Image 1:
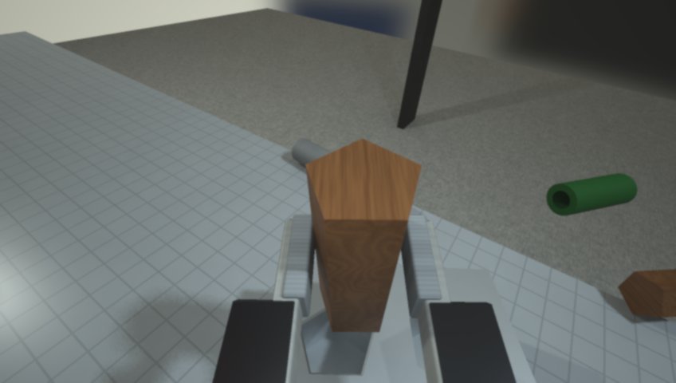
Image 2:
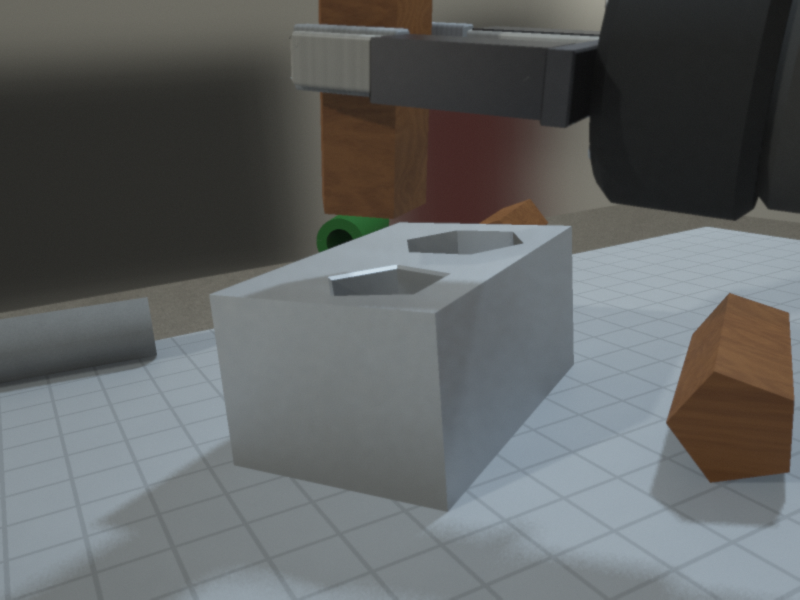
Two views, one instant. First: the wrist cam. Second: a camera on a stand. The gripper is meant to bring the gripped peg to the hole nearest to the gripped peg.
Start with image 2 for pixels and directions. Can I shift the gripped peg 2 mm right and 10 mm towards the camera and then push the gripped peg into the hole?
Not yet. Tilt the gripped peg's back end 5.0° left and 7.3° away from the camera, pivoting on its tip. Then make that move, and push it straight in.
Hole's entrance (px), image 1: (336, 337)
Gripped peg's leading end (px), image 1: (355, 300)
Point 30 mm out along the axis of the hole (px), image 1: (340, 304)
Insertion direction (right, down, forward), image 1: [-0.06, 0.77, 0.64]
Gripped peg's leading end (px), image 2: (369, 203)
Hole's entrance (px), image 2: (384, 280)
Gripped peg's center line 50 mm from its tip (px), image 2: (370, 28)
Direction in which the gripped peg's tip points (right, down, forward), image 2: [-0.02, 0.92, 0.38]
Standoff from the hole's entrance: 22 mm
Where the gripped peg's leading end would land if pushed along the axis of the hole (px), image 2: (375, 273)
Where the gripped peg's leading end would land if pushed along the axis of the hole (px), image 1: (351, 324)

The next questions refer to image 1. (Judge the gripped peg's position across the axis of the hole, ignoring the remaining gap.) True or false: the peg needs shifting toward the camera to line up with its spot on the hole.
True

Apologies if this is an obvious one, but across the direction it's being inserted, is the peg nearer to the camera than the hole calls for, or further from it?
further
